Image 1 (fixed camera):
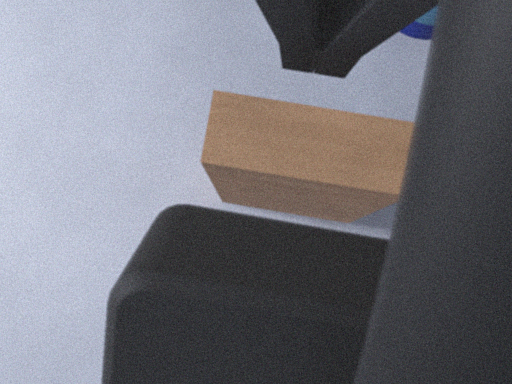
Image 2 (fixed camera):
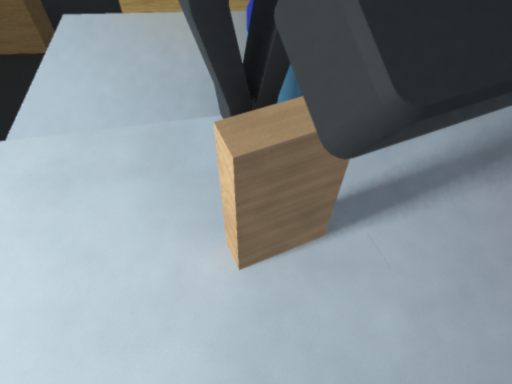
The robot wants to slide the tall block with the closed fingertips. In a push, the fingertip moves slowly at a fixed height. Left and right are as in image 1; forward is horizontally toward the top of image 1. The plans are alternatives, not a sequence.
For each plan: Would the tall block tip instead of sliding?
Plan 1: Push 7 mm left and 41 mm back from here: Yes
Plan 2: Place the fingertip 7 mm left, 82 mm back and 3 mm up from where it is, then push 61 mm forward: Yes
